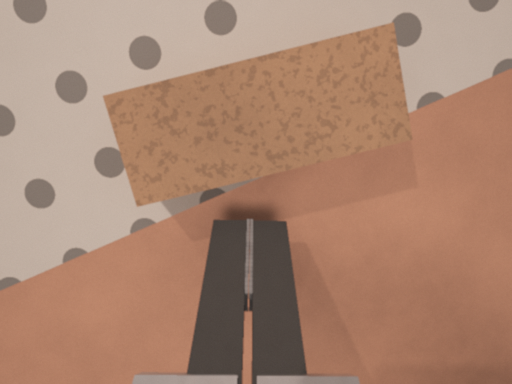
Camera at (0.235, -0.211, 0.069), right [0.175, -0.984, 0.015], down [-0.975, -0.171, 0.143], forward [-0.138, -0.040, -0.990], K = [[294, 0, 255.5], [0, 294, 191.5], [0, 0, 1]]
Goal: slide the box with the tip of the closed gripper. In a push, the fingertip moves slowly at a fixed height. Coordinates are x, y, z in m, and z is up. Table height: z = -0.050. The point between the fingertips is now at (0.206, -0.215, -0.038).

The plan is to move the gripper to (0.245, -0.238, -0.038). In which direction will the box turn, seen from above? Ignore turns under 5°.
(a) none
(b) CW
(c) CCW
c

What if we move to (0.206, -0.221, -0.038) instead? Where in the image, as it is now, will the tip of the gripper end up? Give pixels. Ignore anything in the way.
(264, 230)

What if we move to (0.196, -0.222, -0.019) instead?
(267, 277)
